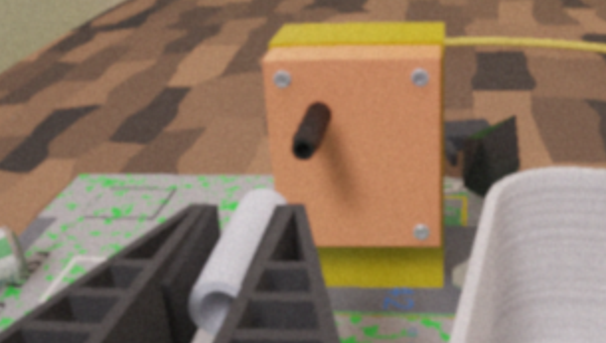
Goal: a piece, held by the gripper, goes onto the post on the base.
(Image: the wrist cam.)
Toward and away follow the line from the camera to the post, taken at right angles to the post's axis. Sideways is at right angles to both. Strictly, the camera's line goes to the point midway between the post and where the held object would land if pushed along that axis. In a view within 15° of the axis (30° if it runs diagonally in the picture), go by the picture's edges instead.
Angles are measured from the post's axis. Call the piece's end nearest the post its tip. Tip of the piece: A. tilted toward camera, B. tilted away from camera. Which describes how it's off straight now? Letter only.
B
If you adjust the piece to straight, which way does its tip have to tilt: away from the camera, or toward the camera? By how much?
Toward the camera, 2 degrees
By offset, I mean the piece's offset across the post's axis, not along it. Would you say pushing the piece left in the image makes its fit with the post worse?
Yes
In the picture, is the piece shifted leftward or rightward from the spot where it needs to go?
It's shifted leftward.
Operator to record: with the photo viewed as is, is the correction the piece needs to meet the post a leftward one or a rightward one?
Rightward
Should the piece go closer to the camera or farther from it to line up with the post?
Closer
